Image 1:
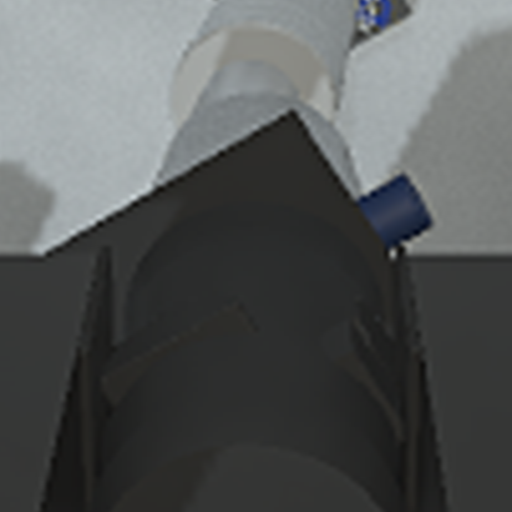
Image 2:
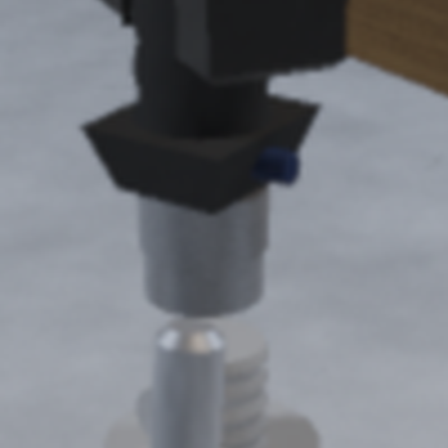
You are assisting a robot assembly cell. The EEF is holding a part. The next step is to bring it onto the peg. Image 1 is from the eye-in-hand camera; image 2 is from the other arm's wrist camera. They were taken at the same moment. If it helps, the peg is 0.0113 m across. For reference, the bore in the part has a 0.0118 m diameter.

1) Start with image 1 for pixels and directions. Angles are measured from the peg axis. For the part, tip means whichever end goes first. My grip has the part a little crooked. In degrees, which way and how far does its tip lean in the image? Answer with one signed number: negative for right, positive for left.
6°
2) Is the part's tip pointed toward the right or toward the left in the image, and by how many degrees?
Toward the left, 6°
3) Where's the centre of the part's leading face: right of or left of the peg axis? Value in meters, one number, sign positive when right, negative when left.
0.0032
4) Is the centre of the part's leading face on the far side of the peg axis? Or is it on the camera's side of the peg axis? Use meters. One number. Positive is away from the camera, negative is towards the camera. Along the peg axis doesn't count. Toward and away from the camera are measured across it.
-0.0014
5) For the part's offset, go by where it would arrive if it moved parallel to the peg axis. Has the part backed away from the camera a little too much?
No
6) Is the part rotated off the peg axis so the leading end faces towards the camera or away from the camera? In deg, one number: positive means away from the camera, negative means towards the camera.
-4
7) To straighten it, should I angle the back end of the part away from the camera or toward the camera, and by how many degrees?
Toward the camera, 4 degrees
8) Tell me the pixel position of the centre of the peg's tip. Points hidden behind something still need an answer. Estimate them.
[229, 164]
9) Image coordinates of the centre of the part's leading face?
[258, 181]
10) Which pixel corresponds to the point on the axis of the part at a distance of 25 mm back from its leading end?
[254, 299]
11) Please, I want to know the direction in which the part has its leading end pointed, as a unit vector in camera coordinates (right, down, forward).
[0.00, -0.35, 0.94]
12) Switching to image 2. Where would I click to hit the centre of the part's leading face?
[204, 291]
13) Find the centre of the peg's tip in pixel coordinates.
[191, 326]
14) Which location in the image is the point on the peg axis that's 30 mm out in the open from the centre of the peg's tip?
[200, 138]
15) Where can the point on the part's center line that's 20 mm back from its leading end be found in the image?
[203, 169]
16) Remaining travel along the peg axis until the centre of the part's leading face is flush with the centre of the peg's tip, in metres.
0.0069 m
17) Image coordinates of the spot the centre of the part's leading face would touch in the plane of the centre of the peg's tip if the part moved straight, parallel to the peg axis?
[201, 334]
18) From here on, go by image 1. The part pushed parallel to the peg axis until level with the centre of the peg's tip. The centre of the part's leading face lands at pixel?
[264, 161]
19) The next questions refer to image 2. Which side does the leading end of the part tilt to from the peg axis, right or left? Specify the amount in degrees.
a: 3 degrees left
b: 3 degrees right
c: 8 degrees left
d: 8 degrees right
b
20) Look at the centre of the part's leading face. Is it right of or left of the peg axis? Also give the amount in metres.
0.0017 m right
